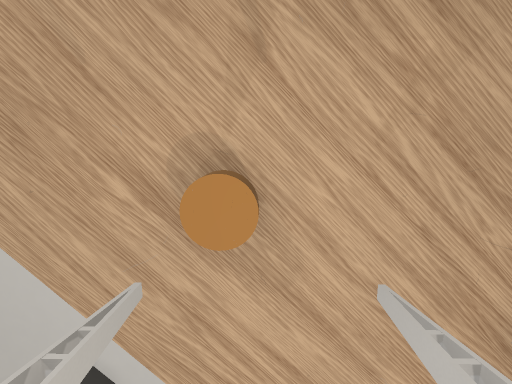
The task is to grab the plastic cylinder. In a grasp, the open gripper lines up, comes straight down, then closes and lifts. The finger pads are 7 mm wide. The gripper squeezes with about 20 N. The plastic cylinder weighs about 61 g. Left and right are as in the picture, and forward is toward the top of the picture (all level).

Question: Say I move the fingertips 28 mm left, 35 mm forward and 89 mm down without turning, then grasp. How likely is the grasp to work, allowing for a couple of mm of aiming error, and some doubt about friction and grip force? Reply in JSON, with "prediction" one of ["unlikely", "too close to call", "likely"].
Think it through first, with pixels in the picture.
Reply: Open fingertips: (154, 180) and (289, 180)
Their height above the table: 15 mm
Way in: clear.
The fingers overlap it by 13 mm from their tips.
They meet a corner or a slope.
That's too steep for friction to hold.
Answer: {"prediction": "unlikely"}

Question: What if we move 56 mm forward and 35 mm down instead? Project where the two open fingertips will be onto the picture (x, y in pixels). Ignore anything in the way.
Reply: (163, 155) and (356, 155)

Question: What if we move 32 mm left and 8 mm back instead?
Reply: (70, 306) and (300, 308)

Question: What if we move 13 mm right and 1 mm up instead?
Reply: (171, 290) and (409, 292)

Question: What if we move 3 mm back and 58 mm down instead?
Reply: (182, 245) and (337, 246)
